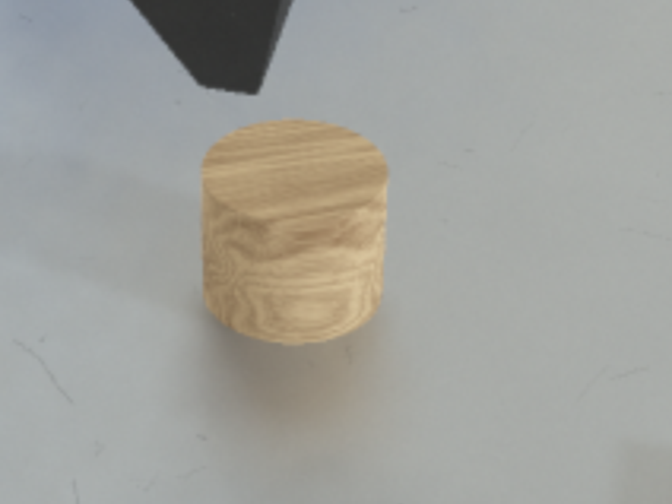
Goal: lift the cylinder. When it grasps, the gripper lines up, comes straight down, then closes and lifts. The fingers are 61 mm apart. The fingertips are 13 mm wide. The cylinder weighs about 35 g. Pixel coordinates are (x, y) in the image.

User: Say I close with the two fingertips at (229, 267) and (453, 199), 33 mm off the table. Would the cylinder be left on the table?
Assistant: Yes.
